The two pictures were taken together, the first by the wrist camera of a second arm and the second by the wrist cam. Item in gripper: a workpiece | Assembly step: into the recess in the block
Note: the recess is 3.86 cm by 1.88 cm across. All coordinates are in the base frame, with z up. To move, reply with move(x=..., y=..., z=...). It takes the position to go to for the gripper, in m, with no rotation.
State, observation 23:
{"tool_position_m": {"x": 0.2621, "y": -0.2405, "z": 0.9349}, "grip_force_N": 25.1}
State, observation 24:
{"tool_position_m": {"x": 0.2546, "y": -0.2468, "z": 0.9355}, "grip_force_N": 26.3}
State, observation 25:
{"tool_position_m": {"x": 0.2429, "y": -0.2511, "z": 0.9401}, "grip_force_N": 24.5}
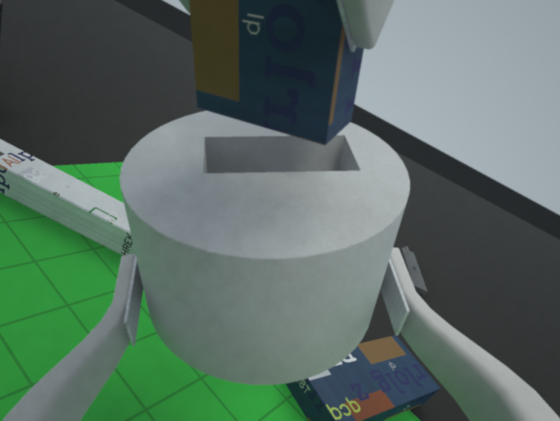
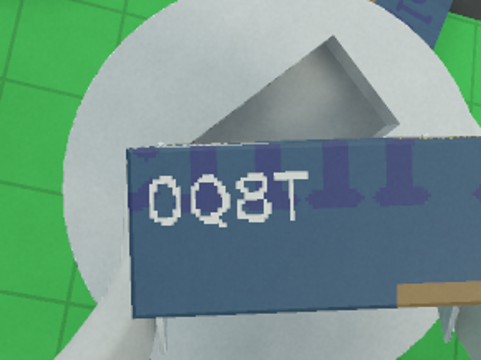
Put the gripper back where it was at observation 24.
move(x=0.2546, y=-0.2468, z=0.9355)
